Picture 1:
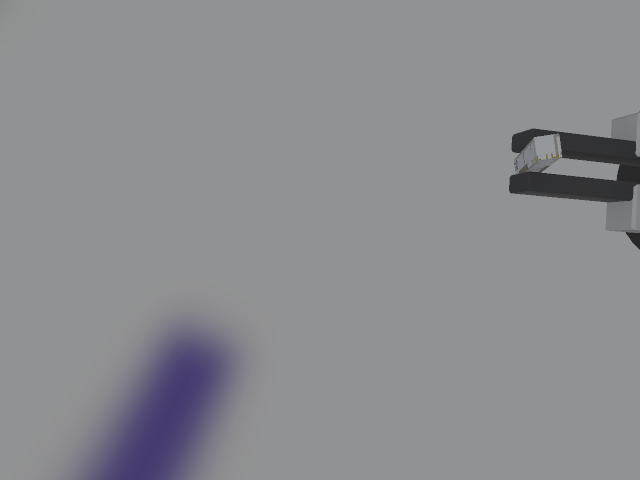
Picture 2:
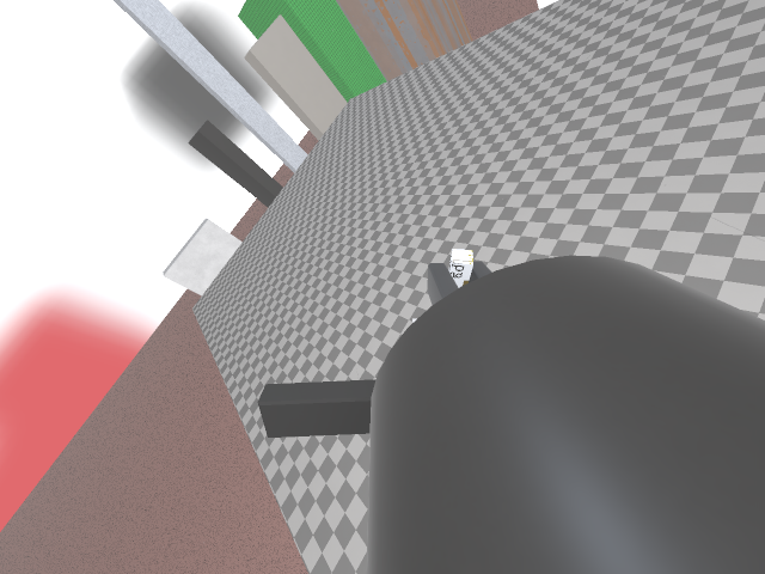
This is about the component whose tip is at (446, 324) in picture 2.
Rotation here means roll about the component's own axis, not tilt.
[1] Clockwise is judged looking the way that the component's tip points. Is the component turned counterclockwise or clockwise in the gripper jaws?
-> clockwise
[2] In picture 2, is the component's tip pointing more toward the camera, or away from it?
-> away
